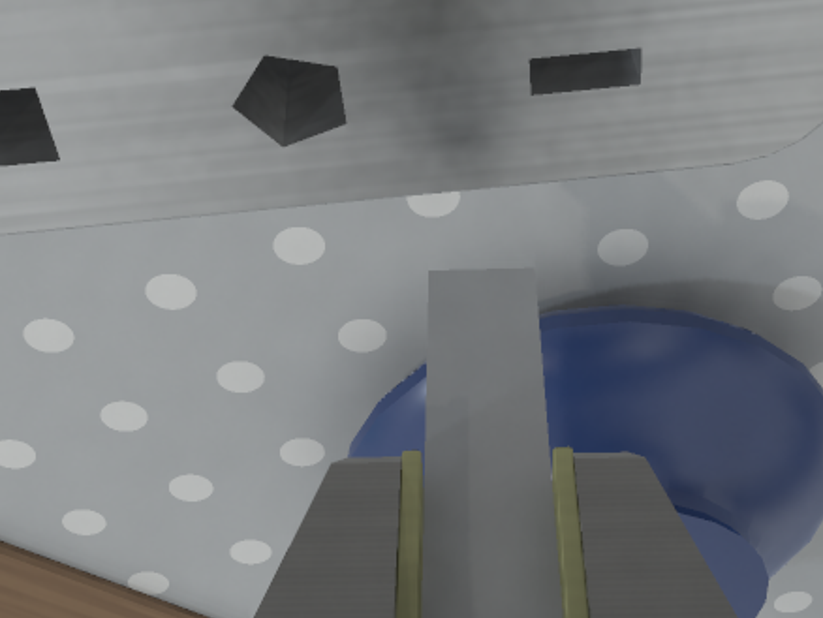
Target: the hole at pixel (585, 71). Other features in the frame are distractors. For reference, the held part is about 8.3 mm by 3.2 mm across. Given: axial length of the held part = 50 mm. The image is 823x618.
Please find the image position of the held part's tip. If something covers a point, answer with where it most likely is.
x=481, y=279

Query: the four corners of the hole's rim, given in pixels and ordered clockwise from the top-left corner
x=529, y=58, x=641, y=47, x=641, y=84, x=530, y=95

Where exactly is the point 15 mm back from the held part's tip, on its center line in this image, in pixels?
x=486, y=431

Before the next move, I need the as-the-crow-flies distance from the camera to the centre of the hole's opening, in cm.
9.6 cm

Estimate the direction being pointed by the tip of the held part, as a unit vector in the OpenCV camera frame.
[0.01, -0.57, 0.82]

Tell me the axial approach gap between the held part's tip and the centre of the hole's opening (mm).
7.0

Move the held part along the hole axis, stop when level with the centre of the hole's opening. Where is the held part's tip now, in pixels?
x=475, y=219

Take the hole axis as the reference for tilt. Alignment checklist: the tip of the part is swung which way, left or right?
right

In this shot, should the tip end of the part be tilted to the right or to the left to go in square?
It should be tilted to the left.

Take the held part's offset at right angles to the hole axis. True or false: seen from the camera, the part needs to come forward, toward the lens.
True

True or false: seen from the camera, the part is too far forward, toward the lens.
False

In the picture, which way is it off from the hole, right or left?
left

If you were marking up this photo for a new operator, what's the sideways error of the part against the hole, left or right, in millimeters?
Left, 10.7 mm

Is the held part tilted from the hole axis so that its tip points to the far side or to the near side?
Far side

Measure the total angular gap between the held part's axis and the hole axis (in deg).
4
